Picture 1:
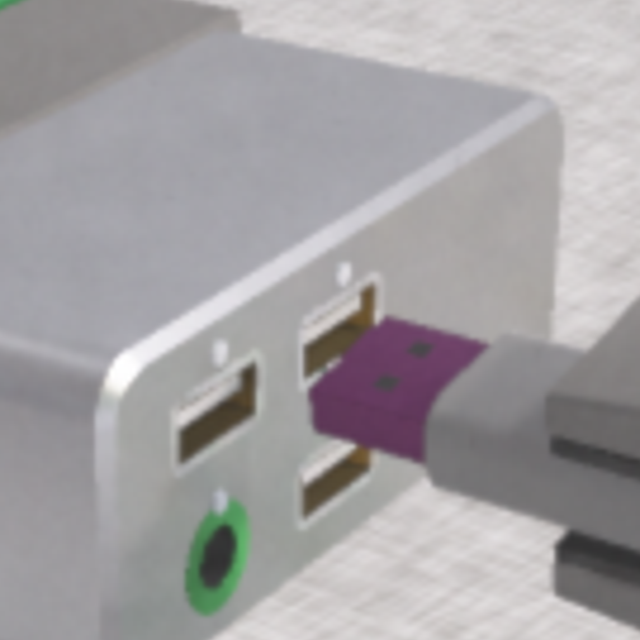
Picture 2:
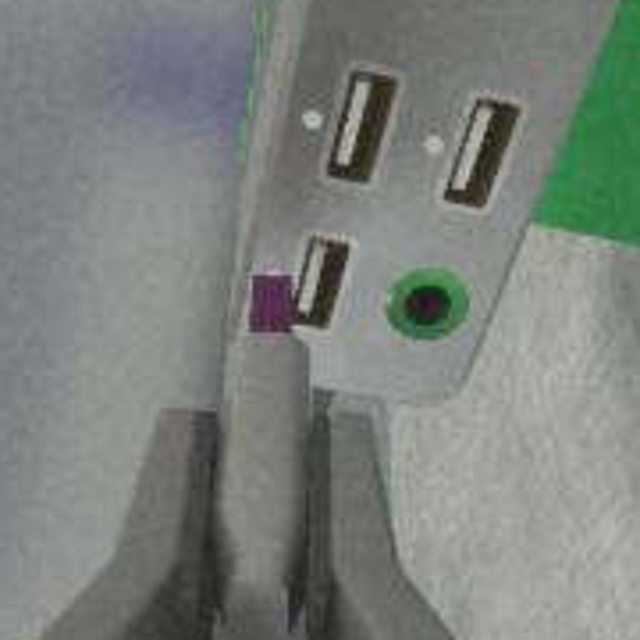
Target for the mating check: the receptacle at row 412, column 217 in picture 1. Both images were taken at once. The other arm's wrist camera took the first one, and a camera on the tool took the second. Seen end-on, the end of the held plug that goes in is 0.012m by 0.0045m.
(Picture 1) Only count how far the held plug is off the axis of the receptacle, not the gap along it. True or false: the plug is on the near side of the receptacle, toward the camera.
True

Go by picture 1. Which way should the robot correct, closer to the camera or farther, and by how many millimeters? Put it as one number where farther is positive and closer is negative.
+1.1 mm

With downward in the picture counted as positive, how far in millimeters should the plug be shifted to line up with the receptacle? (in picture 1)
+6.0 mm

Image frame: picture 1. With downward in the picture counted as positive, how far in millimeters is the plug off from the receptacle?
-6.0 mm

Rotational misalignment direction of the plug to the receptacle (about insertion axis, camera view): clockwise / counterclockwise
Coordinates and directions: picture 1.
counterclockwise
